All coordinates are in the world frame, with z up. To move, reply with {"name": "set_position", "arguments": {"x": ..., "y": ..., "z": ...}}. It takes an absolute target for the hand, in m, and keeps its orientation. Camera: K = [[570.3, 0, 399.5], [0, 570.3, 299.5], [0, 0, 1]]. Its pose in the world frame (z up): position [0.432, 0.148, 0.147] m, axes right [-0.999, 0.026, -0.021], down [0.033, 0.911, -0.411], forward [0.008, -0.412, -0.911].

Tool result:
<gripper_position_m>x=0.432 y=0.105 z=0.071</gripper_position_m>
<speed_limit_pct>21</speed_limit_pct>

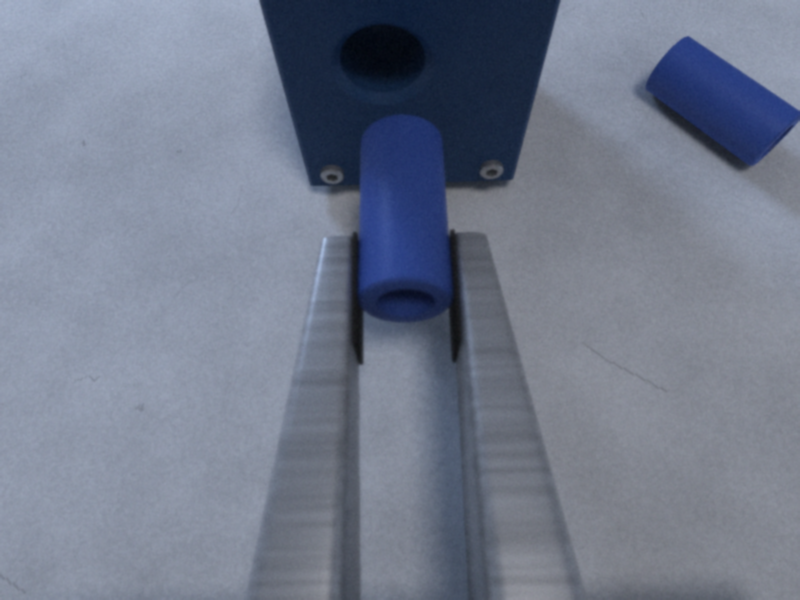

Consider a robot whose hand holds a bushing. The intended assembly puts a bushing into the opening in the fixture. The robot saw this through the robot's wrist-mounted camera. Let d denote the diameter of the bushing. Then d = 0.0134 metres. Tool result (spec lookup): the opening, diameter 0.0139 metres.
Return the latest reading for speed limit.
21%

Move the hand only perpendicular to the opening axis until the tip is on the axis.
{"name": "set_position", "arguments": {"x": 0.435, "y": 0.105, "z": 0.077}}
